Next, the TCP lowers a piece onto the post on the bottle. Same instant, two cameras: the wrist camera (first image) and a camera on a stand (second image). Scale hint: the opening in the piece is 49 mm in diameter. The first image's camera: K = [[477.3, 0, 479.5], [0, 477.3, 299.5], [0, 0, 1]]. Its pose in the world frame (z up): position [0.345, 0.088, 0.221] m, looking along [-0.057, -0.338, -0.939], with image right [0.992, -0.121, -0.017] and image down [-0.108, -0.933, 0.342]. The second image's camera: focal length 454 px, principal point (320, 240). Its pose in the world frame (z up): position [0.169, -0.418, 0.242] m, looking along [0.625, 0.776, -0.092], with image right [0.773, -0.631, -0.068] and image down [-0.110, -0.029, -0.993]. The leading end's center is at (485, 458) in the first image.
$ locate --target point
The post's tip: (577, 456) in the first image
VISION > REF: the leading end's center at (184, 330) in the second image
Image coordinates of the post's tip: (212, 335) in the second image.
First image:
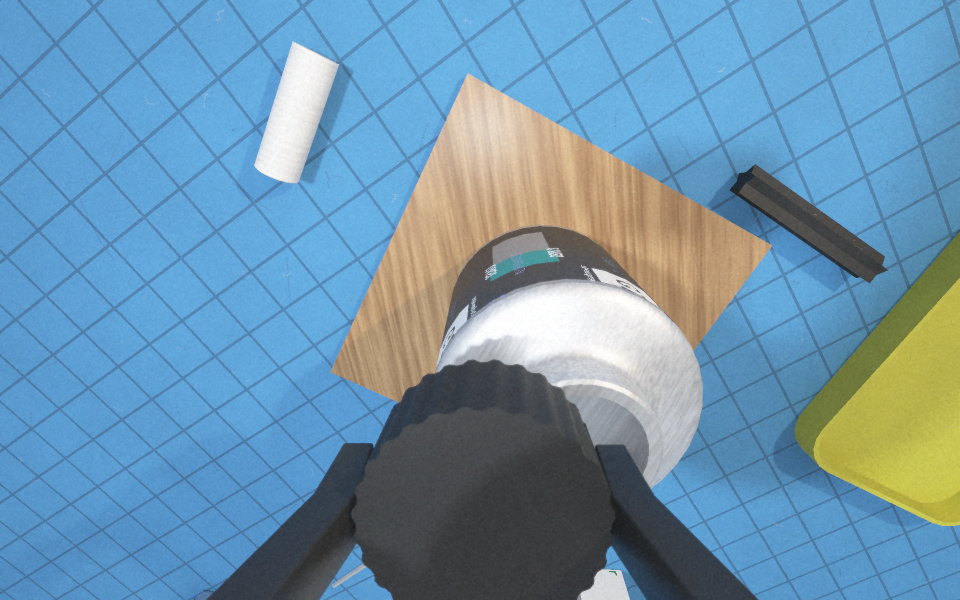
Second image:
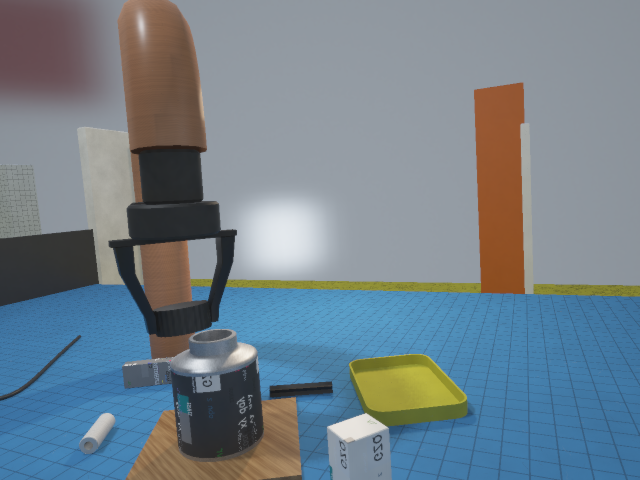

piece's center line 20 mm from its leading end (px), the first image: (482, 511)
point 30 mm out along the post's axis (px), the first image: (602, 547)
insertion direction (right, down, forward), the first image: [0.02, -0.34, 0.94]
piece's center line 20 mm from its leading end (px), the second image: (181, 310)
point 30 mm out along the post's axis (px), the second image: (209, 306)
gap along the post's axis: 9 mm
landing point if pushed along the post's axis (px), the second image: (185, 339)
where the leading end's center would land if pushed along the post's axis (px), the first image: (485, 435)
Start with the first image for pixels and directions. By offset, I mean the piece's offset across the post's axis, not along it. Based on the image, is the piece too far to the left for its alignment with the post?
Yes
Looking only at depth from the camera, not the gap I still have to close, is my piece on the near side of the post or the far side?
It's on the near side.
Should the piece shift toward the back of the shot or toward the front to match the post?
Toward the back
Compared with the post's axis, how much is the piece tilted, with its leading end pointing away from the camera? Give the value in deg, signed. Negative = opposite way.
6
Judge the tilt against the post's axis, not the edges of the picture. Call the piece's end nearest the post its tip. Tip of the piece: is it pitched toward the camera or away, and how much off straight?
Away, 6°
